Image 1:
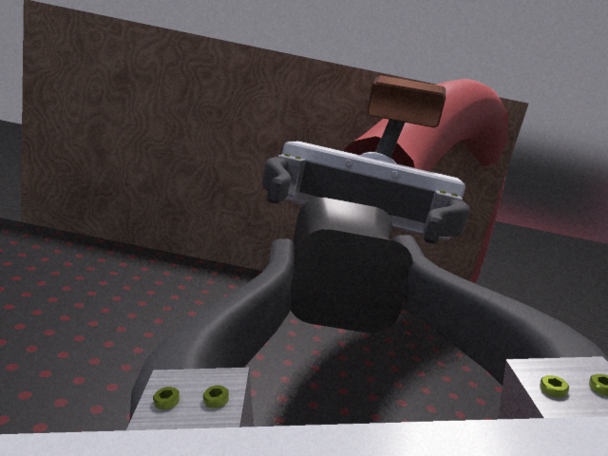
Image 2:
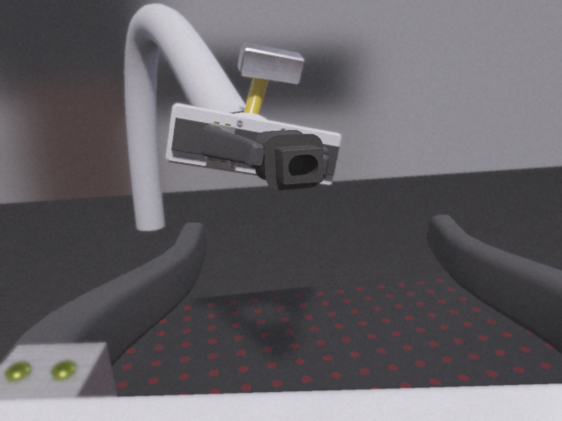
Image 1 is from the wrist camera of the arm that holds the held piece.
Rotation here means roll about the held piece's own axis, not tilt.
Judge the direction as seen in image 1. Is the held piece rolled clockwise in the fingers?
Yes
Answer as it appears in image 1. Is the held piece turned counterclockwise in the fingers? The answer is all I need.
No
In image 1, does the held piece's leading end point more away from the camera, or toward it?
Away
